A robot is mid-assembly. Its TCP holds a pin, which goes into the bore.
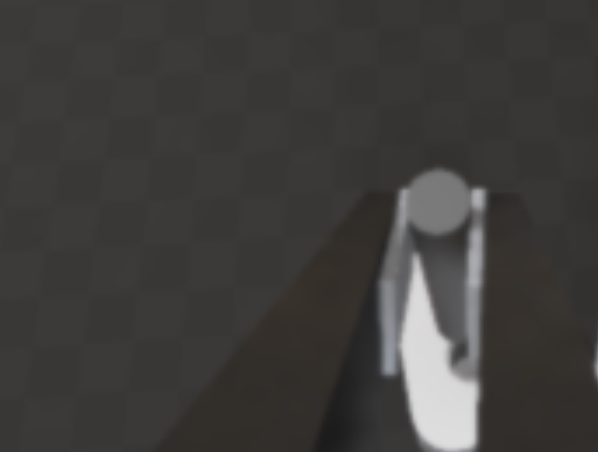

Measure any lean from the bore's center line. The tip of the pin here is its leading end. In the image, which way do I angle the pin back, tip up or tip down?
Tip down
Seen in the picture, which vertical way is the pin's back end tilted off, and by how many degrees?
Down, 3°
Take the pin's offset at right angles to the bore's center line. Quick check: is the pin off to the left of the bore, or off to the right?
It's off to the left.
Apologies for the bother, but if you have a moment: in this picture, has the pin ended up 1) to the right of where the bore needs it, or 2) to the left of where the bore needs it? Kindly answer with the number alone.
2
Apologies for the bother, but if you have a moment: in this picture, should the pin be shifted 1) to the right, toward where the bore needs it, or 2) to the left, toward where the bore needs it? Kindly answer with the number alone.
1
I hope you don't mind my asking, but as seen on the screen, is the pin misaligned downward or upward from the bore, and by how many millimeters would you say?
Upward, 2.4 mm
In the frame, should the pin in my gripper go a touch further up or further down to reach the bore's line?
down
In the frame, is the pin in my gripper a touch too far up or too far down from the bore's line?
up
